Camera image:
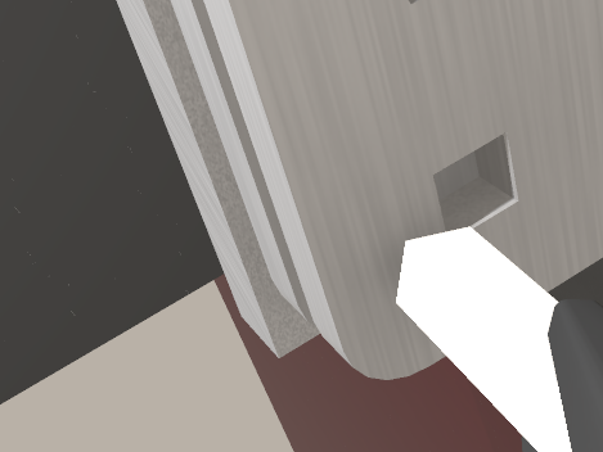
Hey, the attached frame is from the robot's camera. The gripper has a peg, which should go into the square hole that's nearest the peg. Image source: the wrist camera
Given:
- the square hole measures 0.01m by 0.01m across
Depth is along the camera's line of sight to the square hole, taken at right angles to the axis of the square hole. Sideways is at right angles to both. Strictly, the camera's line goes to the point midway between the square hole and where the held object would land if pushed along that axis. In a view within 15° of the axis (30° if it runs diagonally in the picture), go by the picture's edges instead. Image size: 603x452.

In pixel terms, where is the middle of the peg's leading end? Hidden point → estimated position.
(430, 262)

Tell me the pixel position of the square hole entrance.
(477, 188)

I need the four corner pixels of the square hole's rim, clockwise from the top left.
(435, 176), (505, 134), (516, 200), (449, 240)

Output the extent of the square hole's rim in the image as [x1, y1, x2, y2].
[435, 134, 516, 240]

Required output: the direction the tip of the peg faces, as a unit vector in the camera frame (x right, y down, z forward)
[-0.37, -0.48, 0.79]

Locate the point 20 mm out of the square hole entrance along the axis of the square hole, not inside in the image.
(600, 269)

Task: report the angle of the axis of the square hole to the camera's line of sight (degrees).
48°

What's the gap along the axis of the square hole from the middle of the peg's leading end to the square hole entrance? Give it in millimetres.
2 mm

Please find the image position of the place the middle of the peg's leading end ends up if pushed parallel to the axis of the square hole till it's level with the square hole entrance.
(420, 254)

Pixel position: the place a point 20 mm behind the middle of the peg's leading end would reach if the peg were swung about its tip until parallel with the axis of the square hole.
(548, 355)

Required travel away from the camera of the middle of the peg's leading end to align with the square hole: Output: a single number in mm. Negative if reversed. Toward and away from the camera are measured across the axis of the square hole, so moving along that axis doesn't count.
+1

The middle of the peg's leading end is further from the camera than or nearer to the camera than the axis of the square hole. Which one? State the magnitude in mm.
Nearer, 1 mm

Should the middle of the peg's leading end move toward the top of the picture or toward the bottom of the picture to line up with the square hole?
Up

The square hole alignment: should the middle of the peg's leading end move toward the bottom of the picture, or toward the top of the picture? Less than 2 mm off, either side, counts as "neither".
Up

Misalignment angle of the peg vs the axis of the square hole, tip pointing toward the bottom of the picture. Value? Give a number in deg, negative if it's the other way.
-4

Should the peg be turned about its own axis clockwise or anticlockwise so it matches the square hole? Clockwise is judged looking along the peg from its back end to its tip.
Anticlockwise

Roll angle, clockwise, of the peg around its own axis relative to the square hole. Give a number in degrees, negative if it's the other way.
+20

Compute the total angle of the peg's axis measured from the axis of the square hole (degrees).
4°
